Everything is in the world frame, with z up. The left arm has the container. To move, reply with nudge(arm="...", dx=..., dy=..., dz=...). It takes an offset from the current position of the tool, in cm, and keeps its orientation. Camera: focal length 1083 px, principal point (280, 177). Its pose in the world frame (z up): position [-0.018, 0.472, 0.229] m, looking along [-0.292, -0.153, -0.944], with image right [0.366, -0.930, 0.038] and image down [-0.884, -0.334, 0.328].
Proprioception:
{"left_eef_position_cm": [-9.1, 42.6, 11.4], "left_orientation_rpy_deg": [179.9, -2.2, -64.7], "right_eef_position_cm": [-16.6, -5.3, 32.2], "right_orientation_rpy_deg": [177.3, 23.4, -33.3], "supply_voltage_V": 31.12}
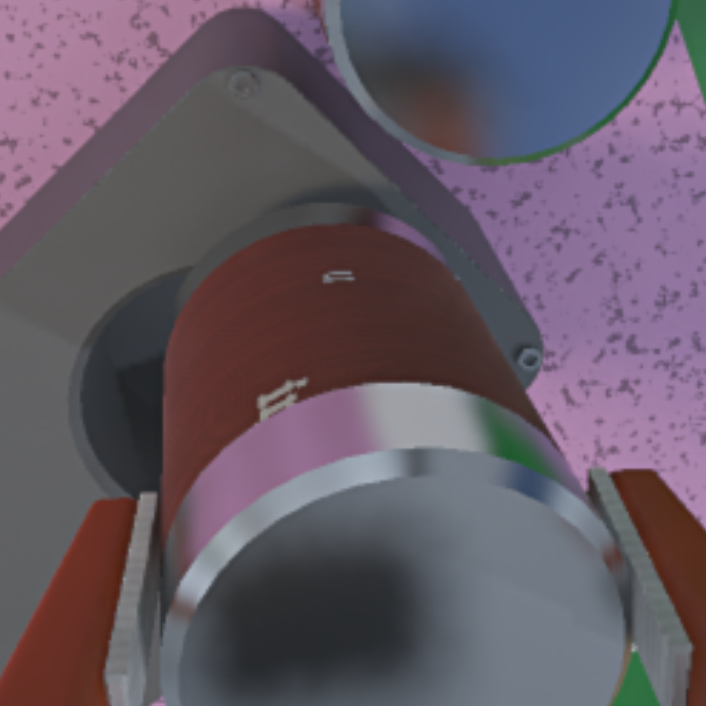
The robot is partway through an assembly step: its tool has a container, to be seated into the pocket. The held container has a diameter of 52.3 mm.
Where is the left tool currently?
[-9.1, 42.6, 11.4]

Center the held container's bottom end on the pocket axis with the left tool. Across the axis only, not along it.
nudge(arm="left", dx=-2.3, dy=0.8, dz=0.0)
